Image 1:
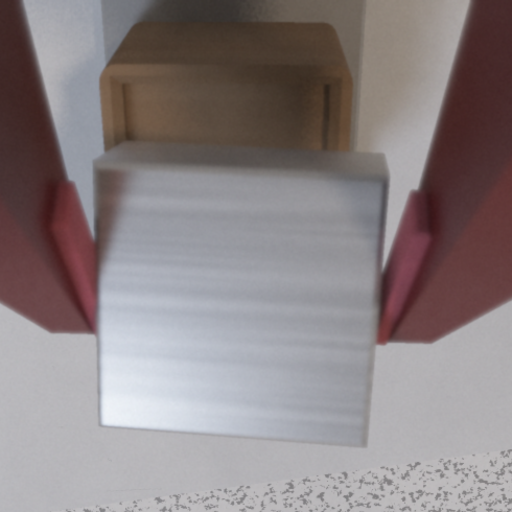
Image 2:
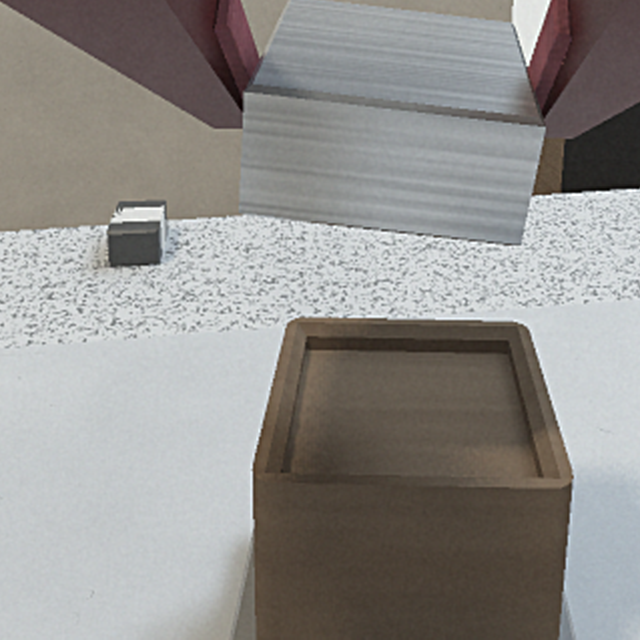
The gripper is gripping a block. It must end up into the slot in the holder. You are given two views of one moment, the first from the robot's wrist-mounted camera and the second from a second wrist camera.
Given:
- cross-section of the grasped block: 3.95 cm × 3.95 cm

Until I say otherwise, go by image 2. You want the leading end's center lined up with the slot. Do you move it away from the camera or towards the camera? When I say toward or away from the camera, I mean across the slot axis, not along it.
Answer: away
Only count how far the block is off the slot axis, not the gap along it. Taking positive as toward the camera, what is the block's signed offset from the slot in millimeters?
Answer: +2 mm
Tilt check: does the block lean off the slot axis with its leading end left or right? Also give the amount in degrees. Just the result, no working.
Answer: left, 5°
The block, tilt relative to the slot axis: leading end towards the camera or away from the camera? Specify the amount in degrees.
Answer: away, 10°
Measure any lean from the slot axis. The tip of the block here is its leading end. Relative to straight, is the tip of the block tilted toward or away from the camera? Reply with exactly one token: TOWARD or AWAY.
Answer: AWAY
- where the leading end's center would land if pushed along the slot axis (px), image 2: (380, 393)
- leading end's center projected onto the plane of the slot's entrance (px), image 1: (252, 178)
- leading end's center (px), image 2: (385, 165)
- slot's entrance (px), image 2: (410, 388)
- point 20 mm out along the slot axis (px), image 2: (413, 284)
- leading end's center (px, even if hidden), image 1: (249, 270)
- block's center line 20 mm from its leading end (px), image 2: (399, 49)
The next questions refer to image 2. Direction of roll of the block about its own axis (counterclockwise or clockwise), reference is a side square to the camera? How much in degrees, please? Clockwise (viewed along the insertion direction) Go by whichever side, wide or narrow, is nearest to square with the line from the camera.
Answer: counterclockwise, 1°
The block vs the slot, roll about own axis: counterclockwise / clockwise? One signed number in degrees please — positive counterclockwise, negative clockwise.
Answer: -1
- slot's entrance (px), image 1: (226, 185)
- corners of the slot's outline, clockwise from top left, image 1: (120, 85), (331, 87), (322, 275), (132, 273)
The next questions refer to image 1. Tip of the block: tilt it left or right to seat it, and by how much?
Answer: Left by 6°
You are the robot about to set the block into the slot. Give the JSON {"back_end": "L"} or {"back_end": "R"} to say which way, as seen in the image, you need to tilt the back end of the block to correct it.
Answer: {"back_end": "R"}
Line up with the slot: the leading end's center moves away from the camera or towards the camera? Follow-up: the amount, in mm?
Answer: away, 2 mm
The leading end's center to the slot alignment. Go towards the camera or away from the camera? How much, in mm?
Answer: away, 2 mm
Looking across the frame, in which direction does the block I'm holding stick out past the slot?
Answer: To the right.
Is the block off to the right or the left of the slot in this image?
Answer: The right
